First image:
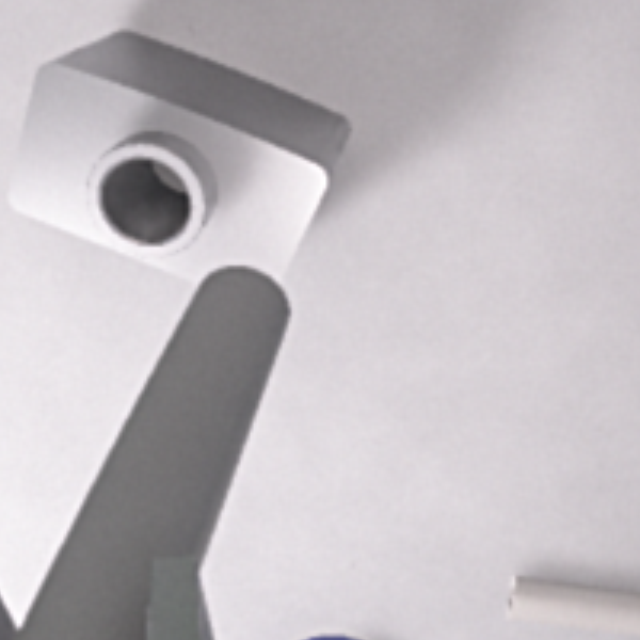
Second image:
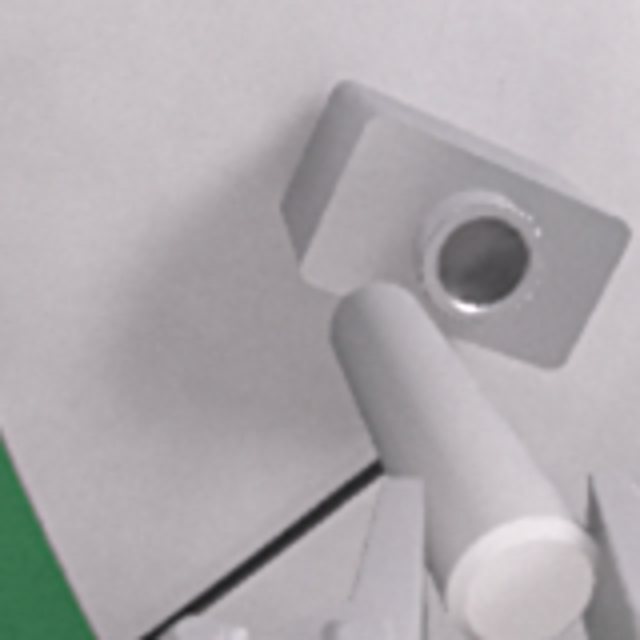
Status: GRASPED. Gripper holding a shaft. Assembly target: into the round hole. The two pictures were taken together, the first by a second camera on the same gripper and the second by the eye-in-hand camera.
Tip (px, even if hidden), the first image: (244, 303)
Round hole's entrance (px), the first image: (144, 202)
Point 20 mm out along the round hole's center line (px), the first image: (116, 231)
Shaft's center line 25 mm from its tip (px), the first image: (212, 373)
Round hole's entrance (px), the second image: (484, 264)
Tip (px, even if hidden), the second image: (375, 325)
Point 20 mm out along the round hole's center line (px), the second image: (508, 293)
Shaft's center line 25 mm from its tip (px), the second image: (402, 373)
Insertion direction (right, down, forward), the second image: [-0.25, -0.28, 0.93]
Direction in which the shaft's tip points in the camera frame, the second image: [-0.25, -0.22, 0.94]
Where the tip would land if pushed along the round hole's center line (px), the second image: (341, 252)
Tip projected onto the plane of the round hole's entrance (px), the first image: (286, 223)
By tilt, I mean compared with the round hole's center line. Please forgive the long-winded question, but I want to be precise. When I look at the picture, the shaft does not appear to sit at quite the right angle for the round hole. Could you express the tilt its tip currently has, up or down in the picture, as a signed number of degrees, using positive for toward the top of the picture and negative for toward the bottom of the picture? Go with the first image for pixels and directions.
+3.5°
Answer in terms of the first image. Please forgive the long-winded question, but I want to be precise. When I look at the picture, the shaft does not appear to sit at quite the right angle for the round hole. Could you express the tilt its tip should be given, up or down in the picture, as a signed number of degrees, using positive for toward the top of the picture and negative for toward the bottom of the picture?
-3.5°
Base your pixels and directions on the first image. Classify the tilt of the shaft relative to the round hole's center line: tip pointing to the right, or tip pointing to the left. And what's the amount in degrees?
0.3° left
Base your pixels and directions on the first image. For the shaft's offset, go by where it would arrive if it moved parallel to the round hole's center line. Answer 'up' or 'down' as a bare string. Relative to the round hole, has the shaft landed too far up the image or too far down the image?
down
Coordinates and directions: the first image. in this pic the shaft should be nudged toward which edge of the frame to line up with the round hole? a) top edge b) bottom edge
a
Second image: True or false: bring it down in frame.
True
